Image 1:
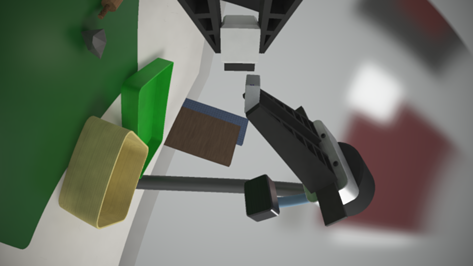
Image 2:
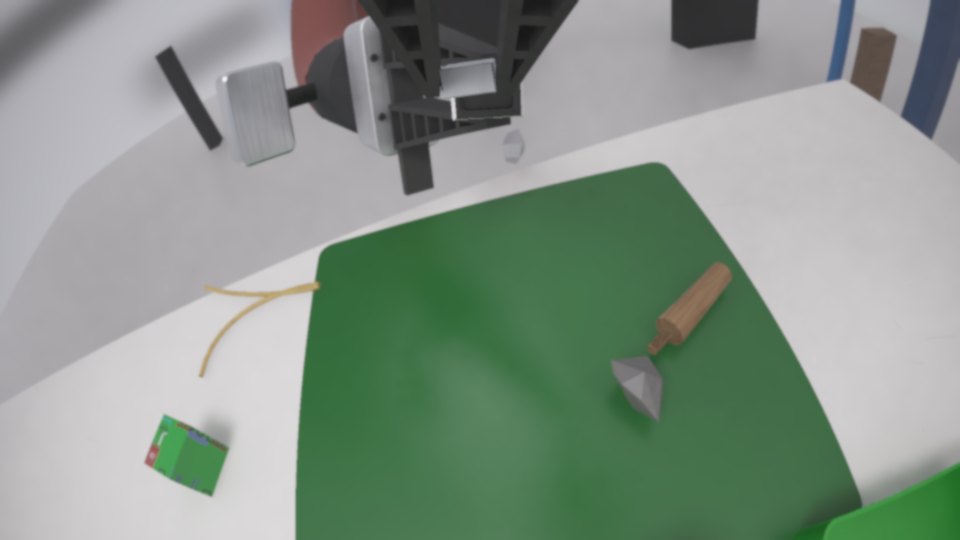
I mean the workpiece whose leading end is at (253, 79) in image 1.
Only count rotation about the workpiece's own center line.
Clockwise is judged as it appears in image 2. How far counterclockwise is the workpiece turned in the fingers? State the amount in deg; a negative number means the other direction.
9
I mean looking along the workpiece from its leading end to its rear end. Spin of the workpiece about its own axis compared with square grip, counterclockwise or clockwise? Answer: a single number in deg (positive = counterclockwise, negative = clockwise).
-9
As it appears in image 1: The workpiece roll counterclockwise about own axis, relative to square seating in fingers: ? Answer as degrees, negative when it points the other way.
-9
